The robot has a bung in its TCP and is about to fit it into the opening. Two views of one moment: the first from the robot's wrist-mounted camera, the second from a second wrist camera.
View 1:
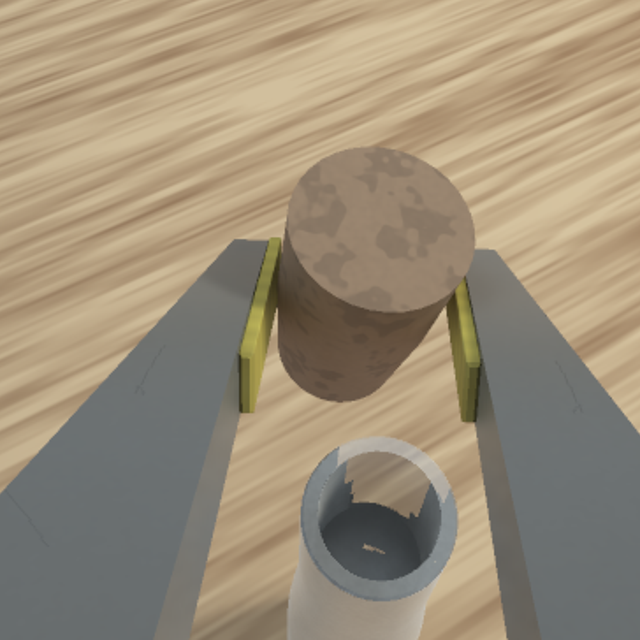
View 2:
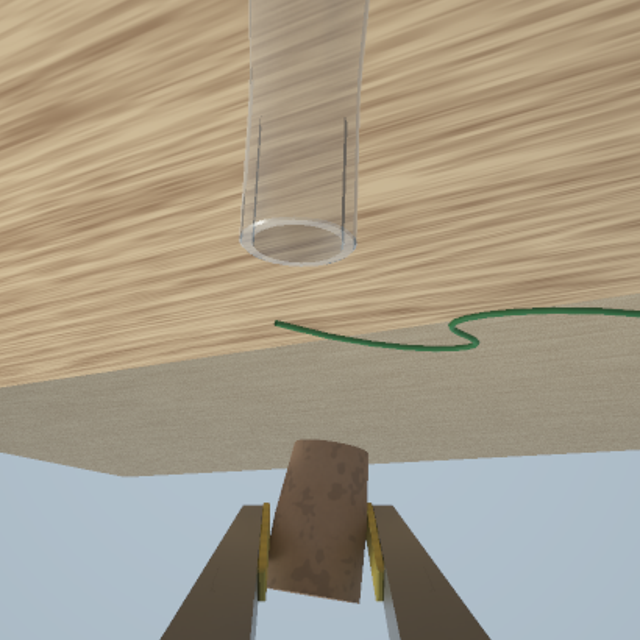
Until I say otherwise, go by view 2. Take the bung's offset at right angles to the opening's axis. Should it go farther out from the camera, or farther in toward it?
Farther in toward the camera, 8 mm.
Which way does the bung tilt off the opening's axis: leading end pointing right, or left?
Right
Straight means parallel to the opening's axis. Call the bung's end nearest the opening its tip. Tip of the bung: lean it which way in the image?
Left
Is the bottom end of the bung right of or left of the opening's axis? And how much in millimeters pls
Right, 8 mm
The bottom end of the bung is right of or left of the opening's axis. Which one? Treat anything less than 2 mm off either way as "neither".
Right
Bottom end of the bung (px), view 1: (337, 343)
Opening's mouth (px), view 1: (379, 513)
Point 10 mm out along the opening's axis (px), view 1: (385, 490)
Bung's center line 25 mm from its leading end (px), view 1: (380, 229)
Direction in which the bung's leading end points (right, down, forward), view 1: [-0.17, 0.61, 0.78]
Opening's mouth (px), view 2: (297, 244)
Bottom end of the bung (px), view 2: (331, 448)
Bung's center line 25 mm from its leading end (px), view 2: (310, 589)
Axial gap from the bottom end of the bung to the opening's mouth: 37 mm
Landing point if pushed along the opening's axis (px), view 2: (337, 261)
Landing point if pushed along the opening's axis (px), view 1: (327, 456)
